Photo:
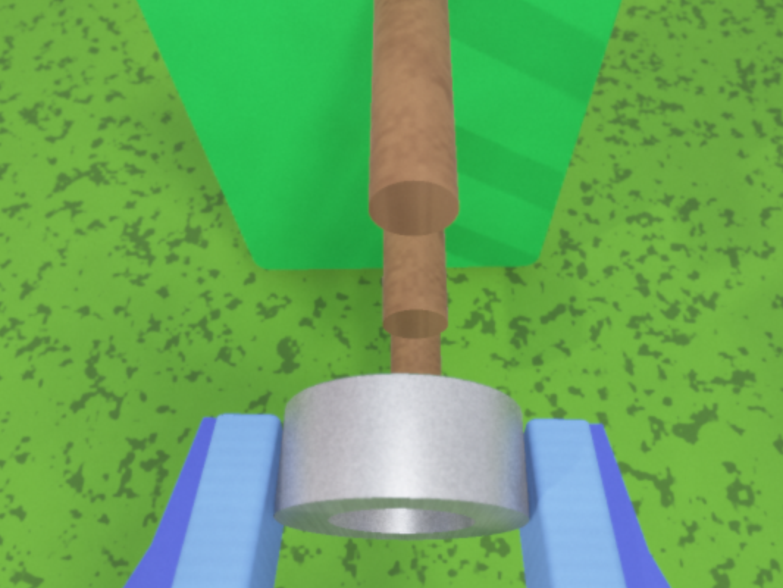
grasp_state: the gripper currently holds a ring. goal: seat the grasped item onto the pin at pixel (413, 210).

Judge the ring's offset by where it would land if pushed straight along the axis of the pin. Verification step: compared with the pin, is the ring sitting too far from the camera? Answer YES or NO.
YES
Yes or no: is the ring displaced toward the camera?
No
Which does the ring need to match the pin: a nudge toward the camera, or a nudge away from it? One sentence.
It needs a nudge toward the camera.
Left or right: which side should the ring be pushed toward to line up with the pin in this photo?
right
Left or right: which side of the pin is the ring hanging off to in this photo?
left
